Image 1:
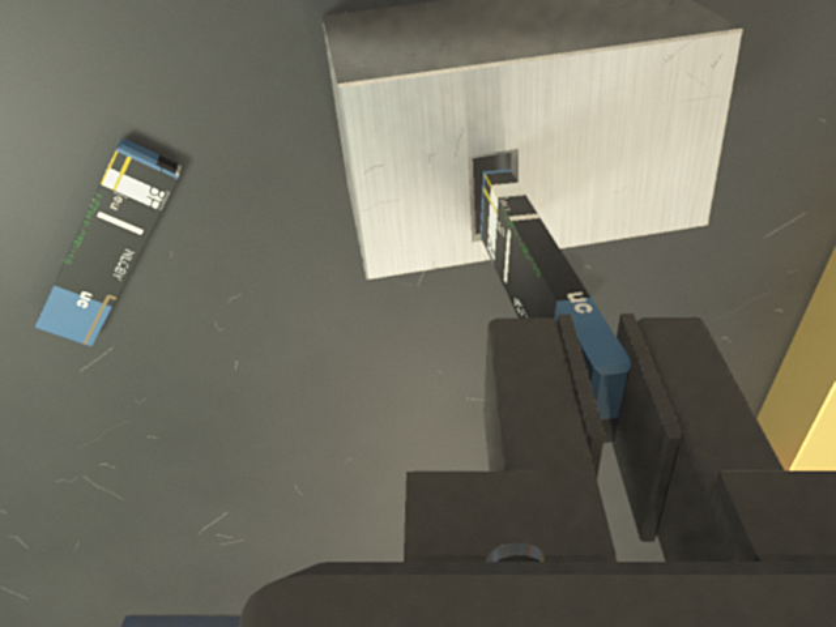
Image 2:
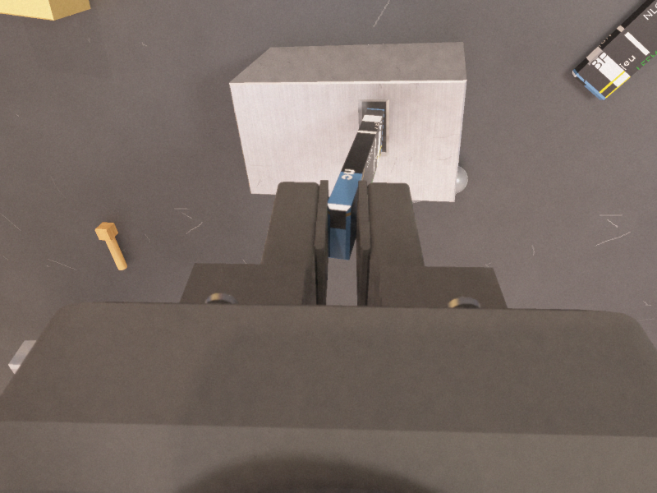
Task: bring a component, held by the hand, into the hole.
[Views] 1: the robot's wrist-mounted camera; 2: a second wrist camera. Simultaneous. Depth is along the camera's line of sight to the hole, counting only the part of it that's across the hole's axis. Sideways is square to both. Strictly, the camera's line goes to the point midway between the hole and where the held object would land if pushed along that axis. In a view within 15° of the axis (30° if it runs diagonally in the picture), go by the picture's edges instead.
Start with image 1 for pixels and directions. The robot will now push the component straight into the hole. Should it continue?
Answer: Not yet. Turn the component 4.1 degrees anticlockwise, as seen from its tail end. Then slide it straight in.

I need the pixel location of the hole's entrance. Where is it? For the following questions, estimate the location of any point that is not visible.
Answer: (494, 197)

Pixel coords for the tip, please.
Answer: (493, 202)

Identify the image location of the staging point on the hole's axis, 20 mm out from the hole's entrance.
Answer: (520, 245)

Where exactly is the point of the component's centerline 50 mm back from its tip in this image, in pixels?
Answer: (576, 353)

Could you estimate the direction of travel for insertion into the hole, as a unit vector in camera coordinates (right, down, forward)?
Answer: [-0.16, -0.58, 0.79]

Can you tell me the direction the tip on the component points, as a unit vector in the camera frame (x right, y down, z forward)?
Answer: [-0.18, -0.59, 0.79]

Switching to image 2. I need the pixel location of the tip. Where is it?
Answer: (374, 130)

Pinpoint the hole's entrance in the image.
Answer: (373, 128)

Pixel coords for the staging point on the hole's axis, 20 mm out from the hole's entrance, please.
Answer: (365, 154)

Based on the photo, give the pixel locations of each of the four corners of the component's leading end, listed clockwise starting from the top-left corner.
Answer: (370, 110), (381, 110), (379, 149), (368, 148)

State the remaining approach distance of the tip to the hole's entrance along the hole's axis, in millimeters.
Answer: 1.8 mm

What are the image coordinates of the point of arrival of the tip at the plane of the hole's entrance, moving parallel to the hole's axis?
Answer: (375, 128)

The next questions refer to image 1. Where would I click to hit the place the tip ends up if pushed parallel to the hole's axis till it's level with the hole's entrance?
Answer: (491, 198)
